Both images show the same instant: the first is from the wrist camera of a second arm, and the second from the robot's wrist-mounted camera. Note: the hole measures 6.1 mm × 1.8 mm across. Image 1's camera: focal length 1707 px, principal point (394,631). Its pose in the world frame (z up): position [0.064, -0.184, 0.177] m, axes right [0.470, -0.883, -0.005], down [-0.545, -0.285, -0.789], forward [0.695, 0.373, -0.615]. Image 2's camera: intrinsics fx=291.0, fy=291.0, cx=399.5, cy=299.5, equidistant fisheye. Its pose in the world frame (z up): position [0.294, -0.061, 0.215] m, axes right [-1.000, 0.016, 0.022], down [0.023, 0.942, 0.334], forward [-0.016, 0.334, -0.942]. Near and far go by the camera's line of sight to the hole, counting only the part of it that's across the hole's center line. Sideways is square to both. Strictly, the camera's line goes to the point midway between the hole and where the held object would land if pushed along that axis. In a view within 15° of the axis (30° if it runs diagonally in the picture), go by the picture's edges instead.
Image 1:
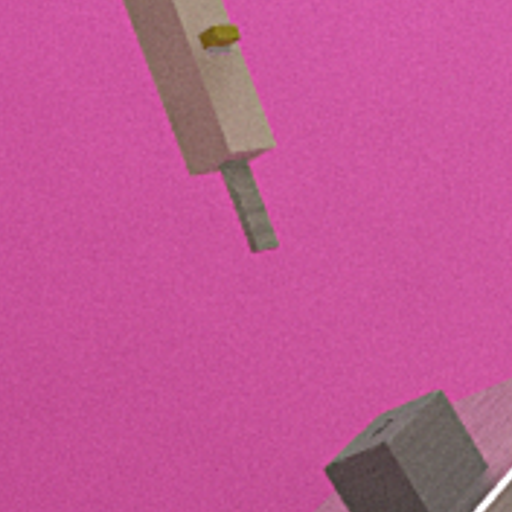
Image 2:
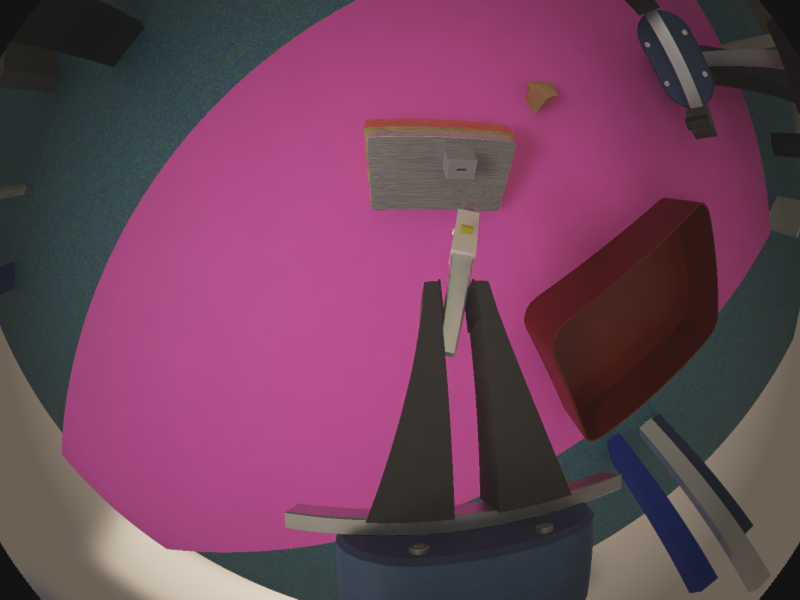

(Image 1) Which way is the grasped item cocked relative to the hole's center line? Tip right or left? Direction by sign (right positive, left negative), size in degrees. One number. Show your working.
Tip at (267,249)
30 mm back along its center line: (190,48)
If it were straight, that would be at (151,60)
The difference has a component of 40.5 px right
At about 7.13 px/mm, that's 40.5 / 7.13 = 5.7 mm
Its rear end leans asin(5.7 / 30) = 11° that way, so its tip points left
Answer: -11
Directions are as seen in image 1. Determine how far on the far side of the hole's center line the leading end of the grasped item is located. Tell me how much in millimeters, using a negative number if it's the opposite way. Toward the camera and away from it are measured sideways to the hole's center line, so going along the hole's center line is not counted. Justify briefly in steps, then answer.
Image 1: tip at (267,249), hole at (381,427)
Image 2: tip at (469,203), hole at (461,169)
Let g be the gap along the axis, d the offset away from image 1's camera, and s the offset to the right in image 1
s ≈ -0.7 mm
In image 1 it looks 30.3 mm out along the axis: 0.98 g + 0.18 d = 30.3
In image 2 it looks -2.5 mm across the axis (right is positive): -0.97 d - 0.25 s = -2.5
Solving: g = 30.4 mm, d = 2.8 mm
Answer: 2.8
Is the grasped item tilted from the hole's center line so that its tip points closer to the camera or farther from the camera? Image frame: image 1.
Closer
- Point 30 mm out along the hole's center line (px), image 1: (272,249)
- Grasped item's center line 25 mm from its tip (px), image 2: (465,233)
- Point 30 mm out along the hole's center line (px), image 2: (473,199)
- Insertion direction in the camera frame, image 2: [-0.03, -0.82, 0.57]
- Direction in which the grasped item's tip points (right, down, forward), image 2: [0.24, -0.78, 0.58]
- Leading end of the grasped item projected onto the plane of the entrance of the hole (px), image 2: (458,173)
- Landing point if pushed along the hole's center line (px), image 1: (376,426)
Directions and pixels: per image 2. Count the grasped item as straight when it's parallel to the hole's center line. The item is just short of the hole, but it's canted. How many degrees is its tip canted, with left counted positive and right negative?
-14°
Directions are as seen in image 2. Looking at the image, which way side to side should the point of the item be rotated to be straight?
Left
